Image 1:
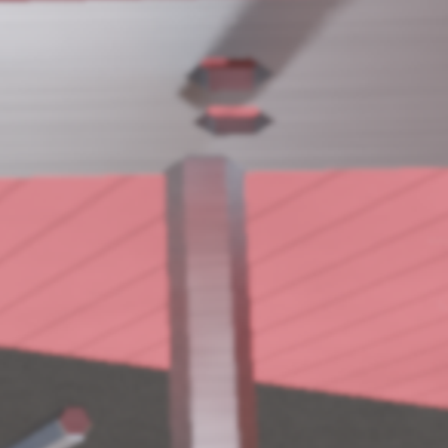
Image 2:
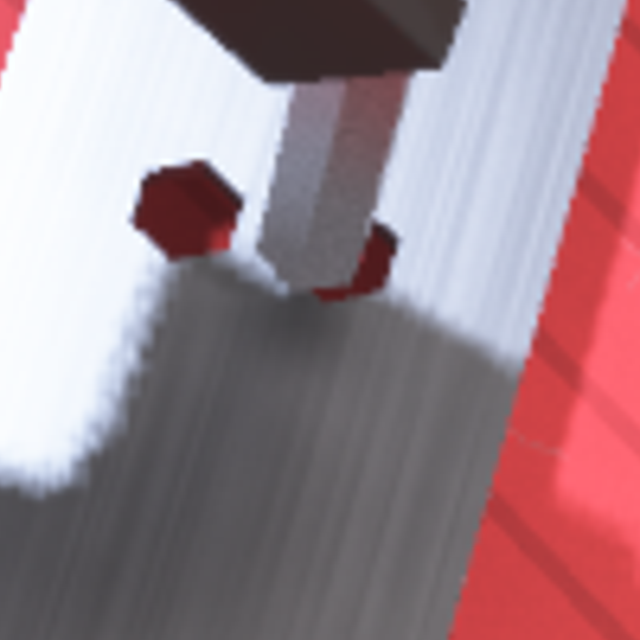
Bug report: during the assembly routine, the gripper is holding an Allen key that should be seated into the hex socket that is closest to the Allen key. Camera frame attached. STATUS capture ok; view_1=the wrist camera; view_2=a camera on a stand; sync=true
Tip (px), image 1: [203, 165]
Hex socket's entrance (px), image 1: [233, 121]
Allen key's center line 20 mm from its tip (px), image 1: [210, 330]
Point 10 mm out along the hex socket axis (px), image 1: [234, 199]
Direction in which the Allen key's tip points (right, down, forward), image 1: [-0.04, -0.95, 0.31]
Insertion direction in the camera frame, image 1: [0.00, -0.94, 0.35]
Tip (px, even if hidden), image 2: [311, 246]
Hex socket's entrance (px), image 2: [341, 251]
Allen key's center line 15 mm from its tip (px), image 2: [333, 158]
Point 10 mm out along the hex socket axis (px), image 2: [350, 196]
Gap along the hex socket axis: 6.4 mm
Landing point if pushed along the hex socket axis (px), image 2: [306, 280]
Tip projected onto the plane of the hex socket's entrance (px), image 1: [203, 115]

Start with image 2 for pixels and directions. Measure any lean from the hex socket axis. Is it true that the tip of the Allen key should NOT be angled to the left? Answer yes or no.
yes

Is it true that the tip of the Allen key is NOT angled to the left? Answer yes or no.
no

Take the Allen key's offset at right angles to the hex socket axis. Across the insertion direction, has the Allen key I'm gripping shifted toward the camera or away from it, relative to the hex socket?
It has shifted toward the camera.

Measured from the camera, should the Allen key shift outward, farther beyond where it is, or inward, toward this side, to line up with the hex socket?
Outward
